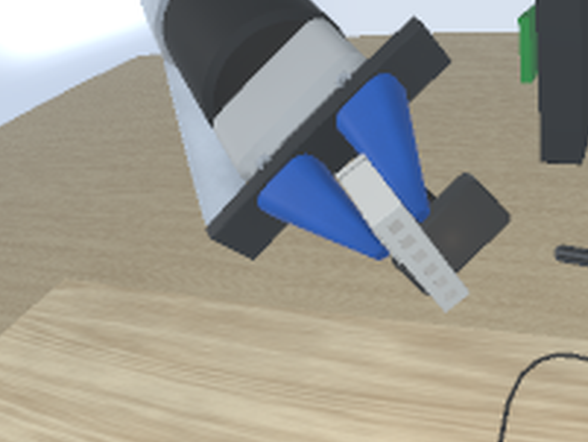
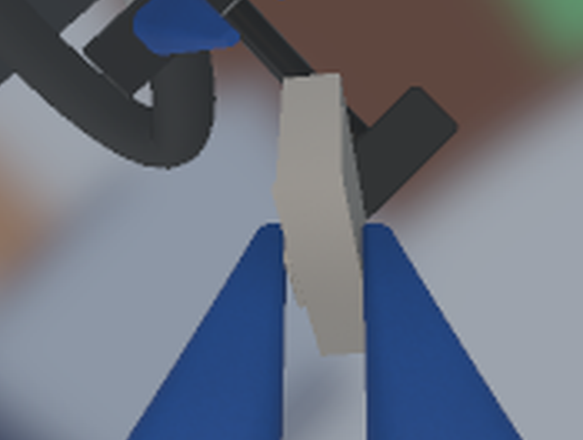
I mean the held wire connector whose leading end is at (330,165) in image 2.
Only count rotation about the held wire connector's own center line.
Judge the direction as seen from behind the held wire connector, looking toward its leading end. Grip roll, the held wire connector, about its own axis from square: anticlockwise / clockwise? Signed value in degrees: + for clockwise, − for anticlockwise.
-8.5

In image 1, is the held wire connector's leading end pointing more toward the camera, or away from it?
Toward
